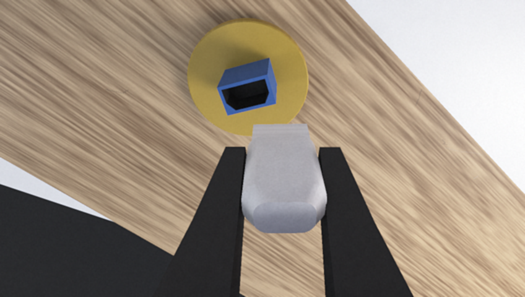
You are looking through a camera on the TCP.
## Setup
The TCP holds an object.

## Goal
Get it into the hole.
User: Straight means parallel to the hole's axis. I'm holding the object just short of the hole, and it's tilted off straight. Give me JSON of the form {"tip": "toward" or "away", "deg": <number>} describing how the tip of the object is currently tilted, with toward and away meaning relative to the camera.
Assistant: {"tip": "away", "deg": 2}
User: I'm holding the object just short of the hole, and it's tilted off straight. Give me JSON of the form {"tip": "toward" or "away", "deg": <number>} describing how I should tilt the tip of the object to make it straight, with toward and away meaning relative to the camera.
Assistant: {"tip": "toward", "deg": 2}
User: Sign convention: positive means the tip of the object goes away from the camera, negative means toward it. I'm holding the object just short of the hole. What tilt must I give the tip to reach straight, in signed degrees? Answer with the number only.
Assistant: -2
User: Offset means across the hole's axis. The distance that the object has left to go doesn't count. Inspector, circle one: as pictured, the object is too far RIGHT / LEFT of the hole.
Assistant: Right
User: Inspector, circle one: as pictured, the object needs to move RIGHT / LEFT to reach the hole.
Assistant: Left
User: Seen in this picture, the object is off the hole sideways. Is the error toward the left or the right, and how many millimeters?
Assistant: Toward the right, 18 mm
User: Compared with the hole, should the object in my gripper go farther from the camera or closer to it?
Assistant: It should go closer to the camera.
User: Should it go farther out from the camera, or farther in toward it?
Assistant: Farther in toward the camera, 3 mm.
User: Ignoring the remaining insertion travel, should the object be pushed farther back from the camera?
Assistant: No.
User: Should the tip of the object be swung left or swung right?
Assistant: It should be swung right.
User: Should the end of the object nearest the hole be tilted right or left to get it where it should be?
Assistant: right
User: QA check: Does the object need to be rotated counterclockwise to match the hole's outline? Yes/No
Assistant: Yes
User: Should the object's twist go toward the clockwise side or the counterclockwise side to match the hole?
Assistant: counterclockwise
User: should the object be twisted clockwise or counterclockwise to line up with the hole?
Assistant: counterclockwise
